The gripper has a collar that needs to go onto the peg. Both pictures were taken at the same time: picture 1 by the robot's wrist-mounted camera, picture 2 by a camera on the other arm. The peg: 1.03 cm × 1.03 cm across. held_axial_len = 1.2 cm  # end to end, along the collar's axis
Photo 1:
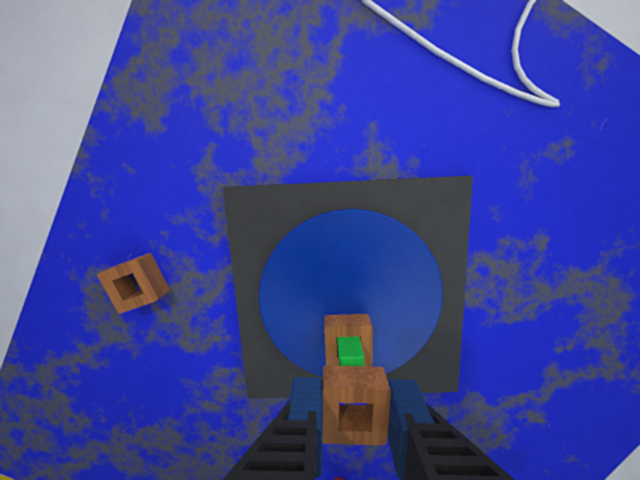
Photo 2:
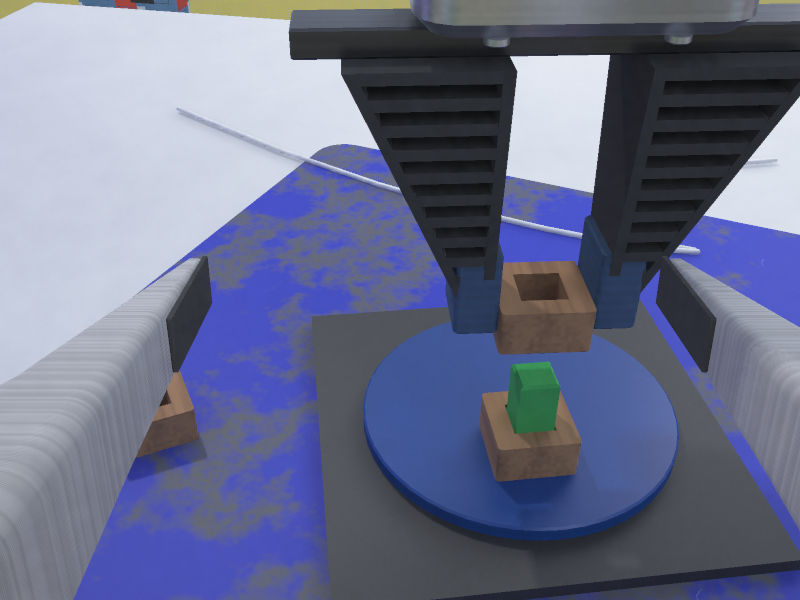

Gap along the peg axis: 14.7 mm
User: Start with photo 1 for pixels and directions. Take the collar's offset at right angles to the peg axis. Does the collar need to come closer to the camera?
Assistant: No.
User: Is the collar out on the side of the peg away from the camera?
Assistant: No
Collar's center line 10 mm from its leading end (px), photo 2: (539, 292)
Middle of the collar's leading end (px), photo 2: (535, 326)
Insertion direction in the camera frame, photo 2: [0.00, 0.82, 0.57]
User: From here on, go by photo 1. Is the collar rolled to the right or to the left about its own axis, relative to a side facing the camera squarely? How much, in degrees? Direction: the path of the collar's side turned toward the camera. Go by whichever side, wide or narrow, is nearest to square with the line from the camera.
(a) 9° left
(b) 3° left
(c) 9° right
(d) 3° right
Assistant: c
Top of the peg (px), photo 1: (352, 368)
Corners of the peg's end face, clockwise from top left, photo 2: (515, 364), (547, 361), (557, 383), (523, 386)
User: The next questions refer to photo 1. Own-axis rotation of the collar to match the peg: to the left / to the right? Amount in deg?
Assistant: Left, 4°
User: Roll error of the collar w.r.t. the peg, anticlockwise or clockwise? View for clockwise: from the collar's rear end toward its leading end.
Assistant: Clockwise
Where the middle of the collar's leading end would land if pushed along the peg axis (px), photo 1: (348, 366)
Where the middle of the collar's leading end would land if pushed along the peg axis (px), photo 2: (529, 371)
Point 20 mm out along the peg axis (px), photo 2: (543, 310)
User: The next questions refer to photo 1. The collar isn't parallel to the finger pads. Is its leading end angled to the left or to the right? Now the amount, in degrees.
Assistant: 0°
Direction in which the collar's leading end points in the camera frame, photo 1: [0.01, -0.23, 0.97]
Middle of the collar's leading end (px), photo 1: (352, 391)
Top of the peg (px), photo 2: (535, 373)
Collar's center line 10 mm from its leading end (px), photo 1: (355, 413)
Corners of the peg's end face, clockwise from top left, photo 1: (341, 359), (362, 358), (362, 377), (341, 377)
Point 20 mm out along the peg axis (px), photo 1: (357, 404)
